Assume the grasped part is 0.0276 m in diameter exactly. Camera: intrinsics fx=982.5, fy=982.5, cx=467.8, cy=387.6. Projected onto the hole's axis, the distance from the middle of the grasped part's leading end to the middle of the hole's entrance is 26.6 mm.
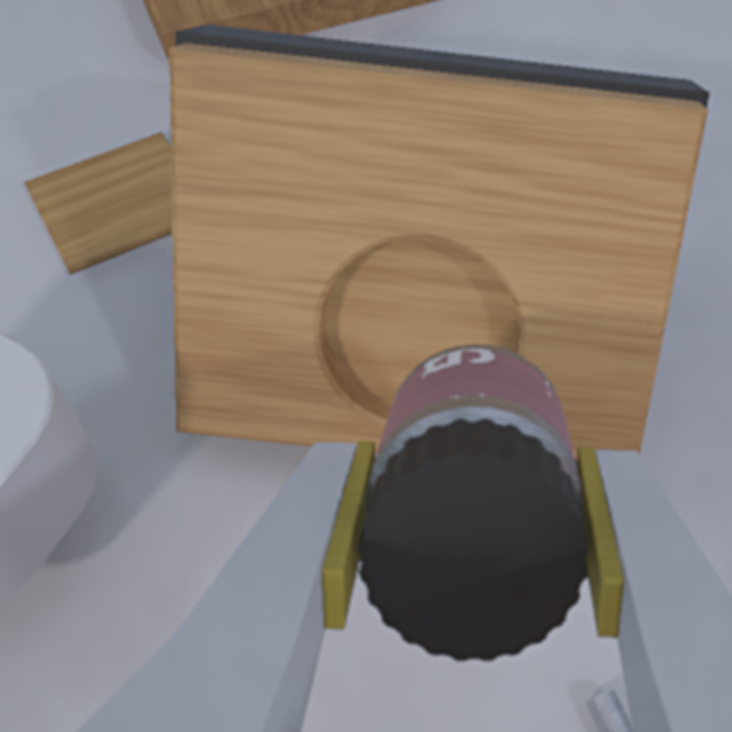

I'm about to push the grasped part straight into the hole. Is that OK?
No. Tilt the grasped part's back end 7° further from the camera, pivoting on its leading end. Shift the grasped part 12 mm to the left. Then push it straight in.
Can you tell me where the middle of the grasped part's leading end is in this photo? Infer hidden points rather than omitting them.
x=476, y=425
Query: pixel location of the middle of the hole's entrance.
x=418, y=338
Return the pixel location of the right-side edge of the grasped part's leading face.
x=550, y=434
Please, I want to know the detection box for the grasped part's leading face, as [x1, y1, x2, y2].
[402, 353, 551, 493]
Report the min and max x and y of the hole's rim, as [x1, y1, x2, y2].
[318, 239, 519, 428]
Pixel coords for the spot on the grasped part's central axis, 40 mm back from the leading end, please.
x=473, y=536
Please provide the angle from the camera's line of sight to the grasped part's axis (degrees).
19°
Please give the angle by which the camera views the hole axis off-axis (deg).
21°
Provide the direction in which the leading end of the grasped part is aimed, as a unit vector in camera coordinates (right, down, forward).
[0.02, -0.30, 0.96]
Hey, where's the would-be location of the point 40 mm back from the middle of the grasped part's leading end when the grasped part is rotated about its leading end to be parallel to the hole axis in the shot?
x=469, y=569
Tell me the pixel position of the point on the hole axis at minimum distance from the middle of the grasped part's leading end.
x=405, y=398
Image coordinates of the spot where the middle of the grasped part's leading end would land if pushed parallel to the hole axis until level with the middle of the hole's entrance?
x=479, y=361
